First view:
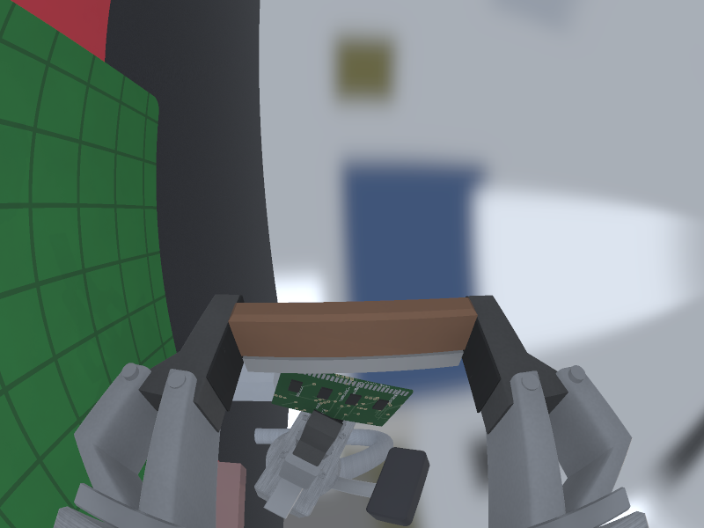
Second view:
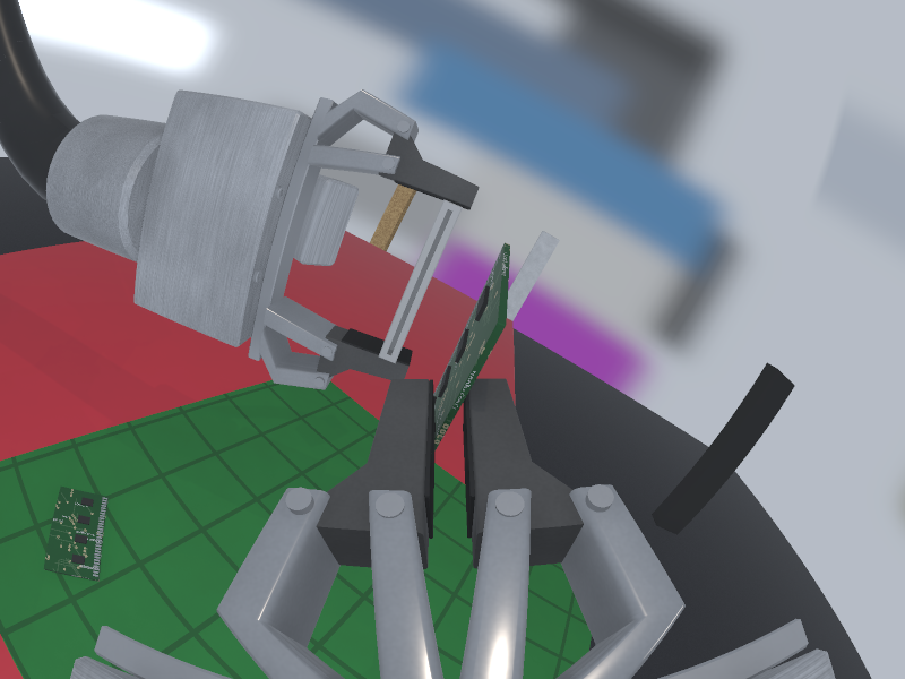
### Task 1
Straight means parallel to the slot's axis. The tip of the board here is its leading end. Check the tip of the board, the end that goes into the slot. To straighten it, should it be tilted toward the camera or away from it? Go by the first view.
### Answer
Toward the camera
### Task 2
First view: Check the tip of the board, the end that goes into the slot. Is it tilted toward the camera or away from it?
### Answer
Away from it
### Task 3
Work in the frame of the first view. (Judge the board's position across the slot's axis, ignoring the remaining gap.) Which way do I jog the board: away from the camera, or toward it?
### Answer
toward
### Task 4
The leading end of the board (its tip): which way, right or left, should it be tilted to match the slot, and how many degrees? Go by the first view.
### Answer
Left, 20°
